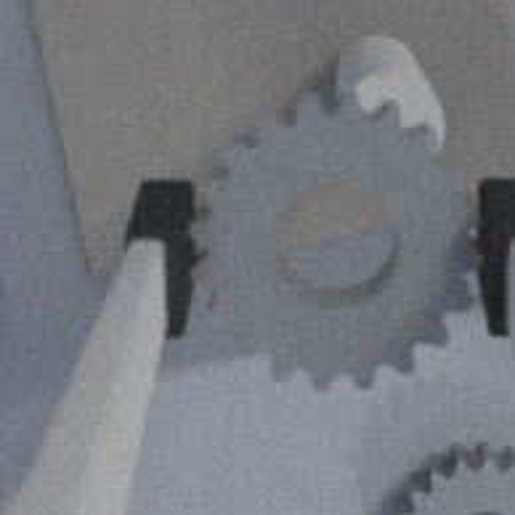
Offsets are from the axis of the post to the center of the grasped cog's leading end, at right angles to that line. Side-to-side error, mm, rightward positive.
-7.2 mm
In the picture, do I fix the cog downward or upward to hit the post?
Fix it upward in the picture.
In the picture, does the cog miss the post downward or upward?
It misses downward in the picture.
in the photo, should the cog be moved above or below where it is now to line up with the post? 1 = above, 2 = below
1
